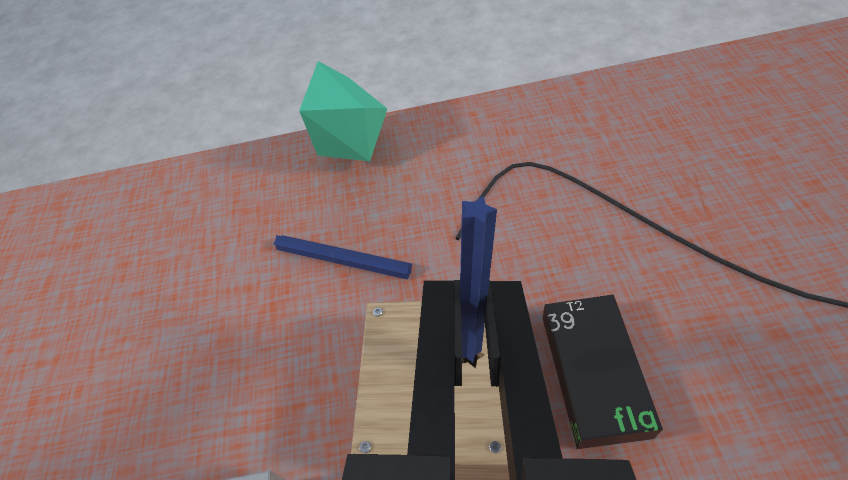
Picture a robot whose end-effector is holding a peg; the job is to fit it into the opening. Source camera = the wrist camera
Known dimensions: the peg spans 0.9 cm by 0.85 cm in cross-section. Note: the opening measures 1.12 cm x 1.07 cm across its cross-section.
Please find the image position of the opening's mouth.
[470, 354]
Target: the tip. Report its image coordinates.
[468, 351]
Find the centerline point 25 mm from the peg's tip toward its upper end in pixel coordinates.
[470, 318]
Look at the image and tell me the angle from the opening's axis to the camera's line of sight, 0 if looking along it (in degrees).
23
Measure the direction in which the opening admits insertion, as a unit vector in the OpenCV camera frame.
[0.12, 0.58, 0.81]
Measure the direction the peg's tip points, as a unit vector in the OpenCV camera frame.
[0.04, 0.61, 0.79]
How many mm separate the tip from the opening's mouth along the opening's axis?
15 mm
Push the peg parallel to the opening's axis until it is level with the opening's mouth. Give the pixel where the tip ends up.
[470, 367]
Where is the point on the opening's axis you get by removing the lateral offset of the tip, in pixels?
[468, 338]
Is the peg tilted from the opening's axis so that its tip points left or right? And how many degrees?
5 degrees left
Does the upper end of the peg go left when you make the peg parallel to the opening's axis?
yes
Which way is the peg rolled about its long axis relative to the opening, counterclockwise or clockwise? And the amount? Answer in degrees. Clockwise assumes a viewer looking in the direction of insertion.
0 degrees
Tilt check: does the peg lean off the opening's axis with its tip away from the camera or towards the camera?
towards
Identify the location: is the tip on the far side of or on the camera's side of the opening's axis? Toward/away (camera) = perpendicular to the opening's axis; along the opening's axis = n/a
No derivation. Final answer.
camera's side
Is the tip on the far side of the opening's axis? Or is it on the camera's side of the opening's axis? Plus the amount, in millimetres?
5 mm to the camera's side
